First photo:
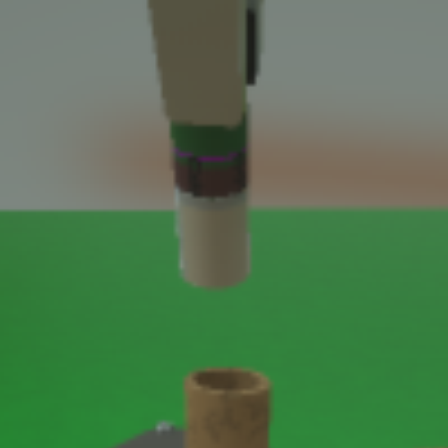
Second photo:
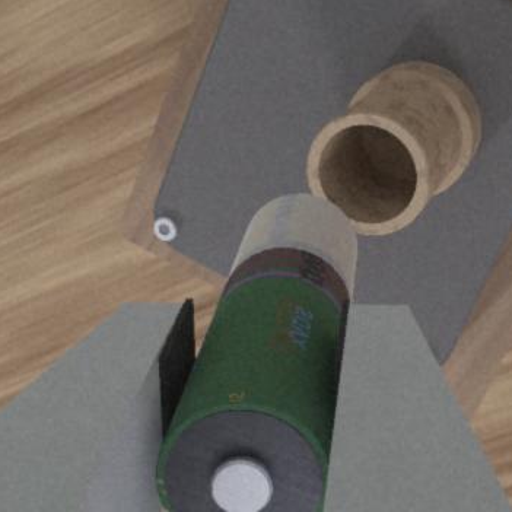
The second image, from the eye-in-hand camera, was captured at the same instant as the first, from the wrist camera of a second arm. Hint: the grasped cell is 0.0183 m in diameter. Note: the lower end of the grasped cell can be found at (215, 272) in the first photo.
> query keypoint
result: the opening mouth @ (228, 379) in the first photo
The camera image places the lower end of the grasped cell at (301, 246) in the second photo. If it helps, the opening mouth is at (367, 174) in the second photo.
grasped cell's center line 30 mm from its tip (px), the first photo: (210, 152)
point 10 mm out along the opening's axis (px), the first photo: (229, 342)
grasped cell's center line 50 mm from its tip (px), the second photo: (261, 406)
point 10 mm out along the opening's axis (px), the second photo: (350, 190)
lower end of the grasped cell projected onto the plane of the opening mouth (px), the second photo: (352, 195)
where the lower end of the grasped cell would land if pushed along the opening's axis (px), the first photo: (214, 375)

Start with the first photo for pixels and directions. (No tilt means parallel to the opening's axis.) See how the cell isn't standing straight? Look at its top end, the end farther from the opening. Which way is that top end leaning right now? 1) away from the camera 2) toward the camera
2

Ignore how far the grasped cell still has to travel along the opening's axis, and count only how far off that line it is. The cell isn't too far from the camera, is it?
Yes, it is.
